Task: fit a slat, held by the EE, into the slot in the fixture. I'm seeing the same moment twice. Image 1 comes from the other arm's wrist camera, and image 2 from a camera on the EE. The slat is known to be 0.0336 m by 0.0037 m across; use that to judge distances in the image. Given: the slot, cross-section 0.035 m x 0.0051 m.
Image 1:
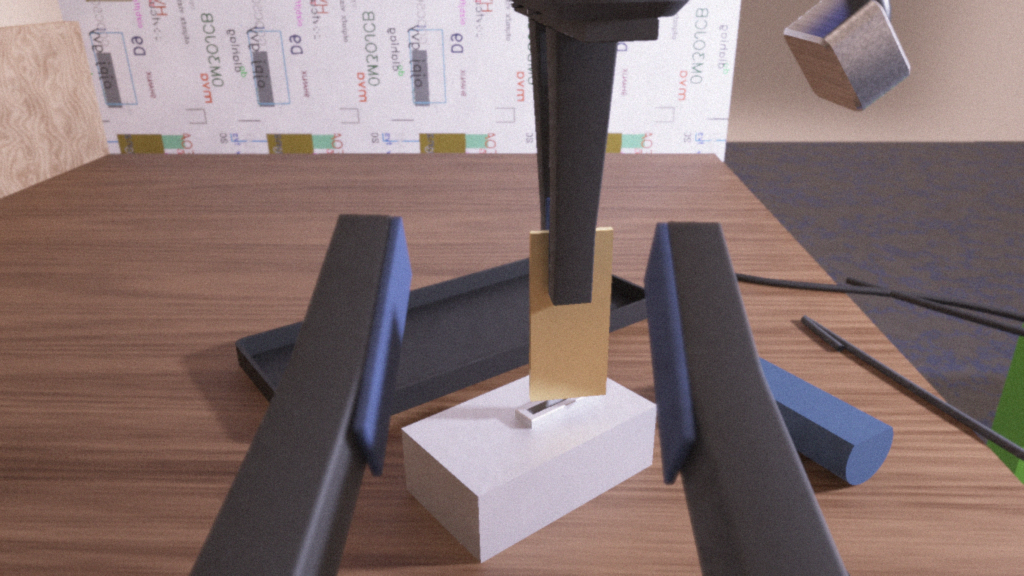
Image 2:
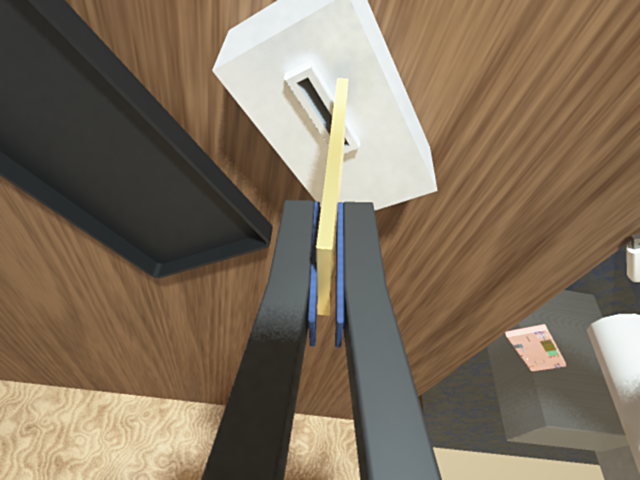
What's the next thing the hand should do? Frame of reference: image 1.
Tilt the slat's tail end 2 deg nearer to the camera, pivoting on its tip. Roll it 29 deg anticlockwise, as seen from its tail end. Shift the slat 3.6 mm to the left and 5.7 mm further from the camera. Then slide it straight in.
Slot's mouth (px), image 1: (559,398)
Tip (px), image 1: (567,396)
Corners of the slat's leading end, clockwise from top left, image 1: (529,397), (603,391), (606,395), (530,401)
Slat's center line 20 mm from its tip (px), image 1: (568,355)
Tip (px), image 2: (340,119)
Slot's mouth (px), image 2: (324,116)
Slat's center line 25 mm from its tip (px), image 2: (336,161)
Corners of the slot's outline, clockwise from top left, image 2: (296,82), (308,76), (349,145), (339,149)
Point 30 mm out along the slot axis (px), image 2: (320,167)
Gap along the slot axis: 4.7 mm
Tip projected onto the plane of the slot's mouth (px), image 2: (341,111)
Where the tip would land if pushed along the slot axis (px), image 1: (567,405)
